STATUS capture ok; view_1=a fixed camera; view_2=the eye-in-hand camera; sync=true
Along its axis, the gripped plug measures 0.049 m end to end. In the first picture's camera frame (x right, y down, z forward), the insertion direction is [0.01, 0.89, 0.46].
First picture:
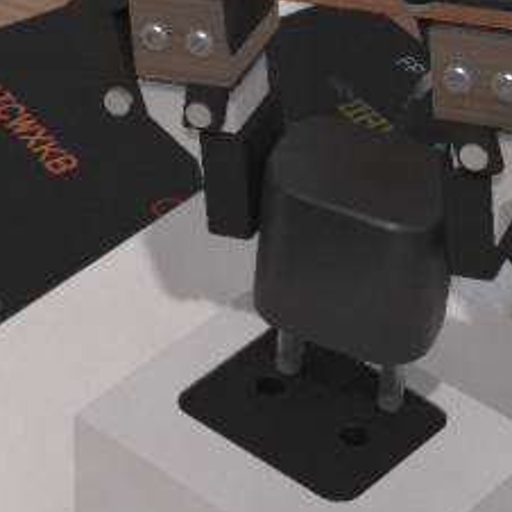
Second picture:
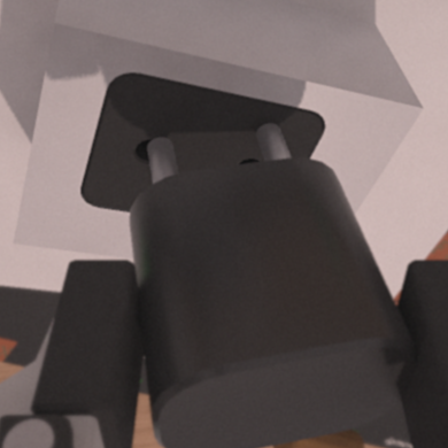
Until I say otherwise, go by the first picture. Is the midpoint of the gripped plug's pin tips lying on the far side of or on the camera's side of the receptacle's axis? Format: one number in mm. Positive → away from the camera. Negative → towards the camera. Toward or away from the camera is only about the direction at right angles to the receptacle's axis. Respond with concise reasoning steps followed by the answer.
The first picture: tip at [337, 385], receptacle at [311, 409]
The second picture: tip at [214, 137], receptacle at [201, 161]
Let g be the gap along the axis, d the offset away from the first picture's camera, and s the offset to the right in the first picture
s ≈ 4.3 mm
In the first picture it looks 4.1 mm out along the axis: 0.76 g + 0.65 d = 4.1
In the second picture it looks -3.8 mm out along the axis: 0.67 g - 0.72 d - 0.21 s = -3.8
Solving: g = 1.1 mm, d = 5.0 mm
Answer: 5.0
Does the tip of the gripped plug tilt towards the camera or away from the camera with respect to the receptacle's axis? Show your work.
If it were straight, the gripped plug would be seen about 50° from end-on
It's seen about 46° from end-on
Its tail end leans 50 - 46 = 4° towards the camera, so its tip points away from the camera
Answer: away
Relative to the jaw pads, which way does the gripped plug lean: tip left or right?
left
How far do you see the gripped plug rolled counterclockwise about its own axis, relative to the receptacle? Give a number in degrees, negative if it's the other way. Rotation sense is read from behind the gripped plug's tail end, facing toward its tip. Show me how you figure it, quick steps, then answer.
Across its tip, its midline runs from [276, 363] to [400, 408]
Matched to the receptacle, that would run from [287, 351] to [389, 421]
So it's rolled about 19° counterclockwise
Answer: 19
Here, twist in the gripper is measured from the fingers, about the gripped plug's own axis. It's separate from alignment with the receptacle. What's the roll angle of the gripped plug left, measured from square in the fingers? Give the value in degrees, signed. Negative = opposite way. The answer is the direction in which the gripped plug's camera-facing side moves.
0
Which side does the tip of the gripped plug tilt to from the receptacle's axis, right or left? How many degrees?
left, 4°
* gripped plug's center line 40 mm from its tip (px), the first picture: [360, 209]
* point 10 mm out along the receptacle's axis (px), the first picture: [313, 363]
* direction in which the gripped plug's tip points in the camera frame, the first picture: [-0.05, 0.85, 0.52]
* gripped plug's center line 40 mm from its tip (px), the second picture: [270, 341]
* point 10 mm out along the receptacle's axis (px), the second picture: [205, 200]
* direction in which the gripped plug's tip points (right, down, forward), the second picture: [-0.20, -0.67, 0.72]
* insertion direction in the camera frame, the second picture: [-0.11, -0.65, 0.75]
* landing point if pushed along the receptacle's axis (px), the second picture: [213, 133]
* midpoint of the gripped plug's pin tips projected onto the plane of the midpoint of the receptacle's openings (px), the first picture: [337, 391]
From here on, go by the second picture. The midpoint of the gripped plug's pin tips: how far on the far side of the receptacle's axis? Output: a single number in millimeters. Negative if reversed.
-6.0
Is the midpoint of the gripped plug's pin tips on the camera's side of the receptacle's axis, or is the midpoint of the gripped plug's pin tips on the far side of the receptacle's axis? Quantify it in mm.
camera's side, 6.0 mm
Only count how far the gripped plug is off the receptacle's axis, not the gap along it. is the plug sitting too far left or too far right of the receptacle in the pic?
too far right
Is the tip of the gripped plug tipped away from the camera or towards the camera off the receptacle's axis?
towards
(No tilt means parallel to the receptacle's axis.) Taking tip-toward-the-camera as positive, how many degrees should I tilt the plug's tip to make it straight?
-3 degrees
